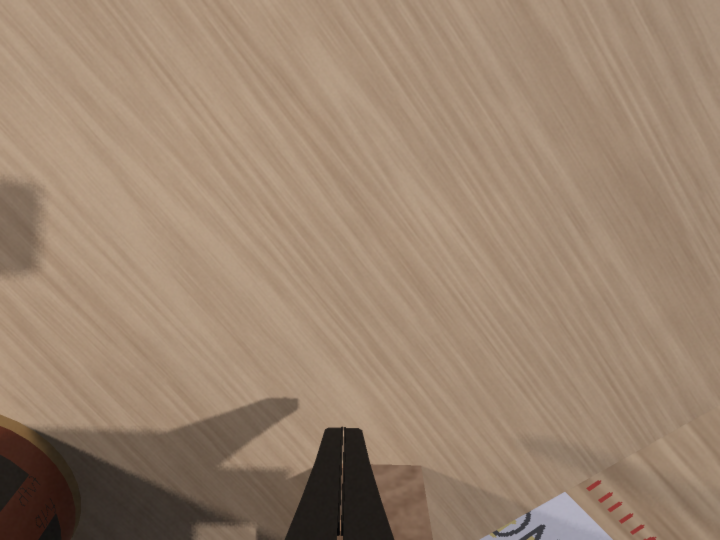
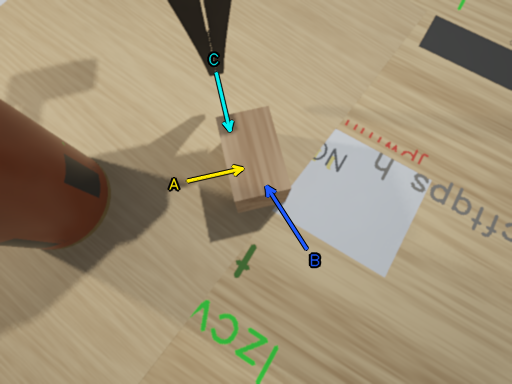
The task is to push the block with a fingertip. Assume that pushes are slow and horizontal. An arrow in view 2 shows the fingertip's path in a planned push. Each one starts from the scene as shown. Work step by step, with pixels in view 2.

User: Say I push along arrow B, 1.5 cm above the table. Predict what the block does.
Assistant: Center of mass: (252, 162)
Path: (306, 248) to (266, 187)
The line of the push goes through the center of mass.
That leaves almost no lever to turn it.
Answer: It slides along with almost no turn.

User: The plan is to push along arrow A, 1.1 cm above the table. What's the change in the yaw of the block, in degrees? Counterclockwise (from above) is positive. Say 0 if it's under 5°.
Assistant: Center of mass: (252, 162)
Path: (188, 180) to (242, 168)
The line of the push goes through the center of mass.
That leaves almost no lever to turn it.
Answer: 0
